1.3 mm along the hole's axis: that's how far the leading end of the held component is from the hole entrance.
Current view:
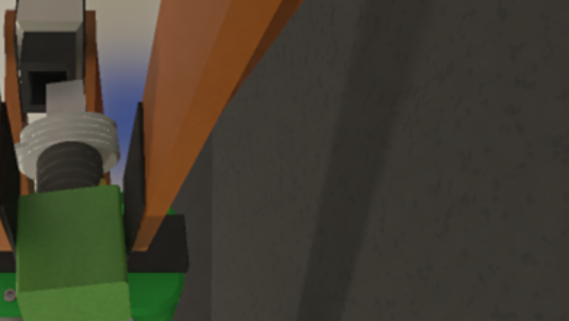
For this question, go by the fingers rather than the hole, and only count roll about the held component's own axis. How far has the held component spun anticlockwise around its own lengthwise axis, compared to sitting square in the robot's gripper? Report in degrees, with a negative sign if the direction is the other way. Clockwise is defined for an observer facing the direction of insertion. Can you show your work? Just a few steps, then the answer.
Across its leading end, its midline runs from x=49, y=99 to x=84, y=95
Square in the fingers, that would run from x=49, y=97 to x=84, y=97
So it's rolled about 7° anticlockwise
Answer: 7
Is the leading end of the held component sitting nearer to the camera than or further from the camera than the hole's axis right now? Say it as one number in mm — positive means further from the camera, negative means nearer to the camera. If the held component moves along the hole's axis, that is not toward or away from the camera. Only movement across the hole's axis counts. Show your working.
Leading end at x=67, y=97, hole at x=48, y=88
Gap along the axis ≈ 1.3 mm
Pushed straight in, it lands at x=67, y=93
Its miss has a component of 4.4 px further from the camera
Scale that way ≈ 4.34 px/mm
Offset = 4.4 / 4.34 = 1.0 mm
Answer: 1.0
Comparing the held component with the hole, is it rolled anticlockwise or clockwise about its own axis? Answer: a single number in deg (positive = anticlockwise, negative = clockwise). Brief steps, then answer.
Across its leading end, its midline runs from x=49, y=99 to x=84, y=95
Matched to the hole, that would run from x=49, y=97 to x=84, y=97
So it's rolled about 7° anticlockwise
Answer: 7
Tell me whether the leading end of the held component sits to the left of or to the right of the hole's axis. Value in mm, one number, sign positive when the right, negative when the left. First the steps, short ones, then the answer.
Leading end at x=67, y=97, hole at x=48, y=88
Gap along the axis ≈ 1.3 mm
Pushed straight in, it lands at x=67, y=93
Its miss has a component of 18.6 px to the right
Scale that way ≈ 4.78 px/mm
Offset = 18.6 / 4.78 = 3.9 mm
Answer: 3.9
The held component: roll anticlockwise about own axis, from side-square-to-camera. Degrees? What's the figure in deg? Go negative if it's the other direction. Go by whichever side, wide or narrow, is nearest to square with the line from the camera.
6
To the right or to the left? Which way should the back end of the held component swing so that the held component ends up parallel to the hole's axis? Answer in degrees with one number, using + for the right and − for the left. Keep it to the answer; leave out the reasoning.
-1
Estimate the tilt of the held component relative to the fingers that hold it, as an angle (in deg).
62
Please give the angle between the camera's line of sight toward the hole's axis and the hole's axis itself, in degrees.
30
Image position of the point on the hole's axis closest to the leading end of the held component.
x=48, y=92
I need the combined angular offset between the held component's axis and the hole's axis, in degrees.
1
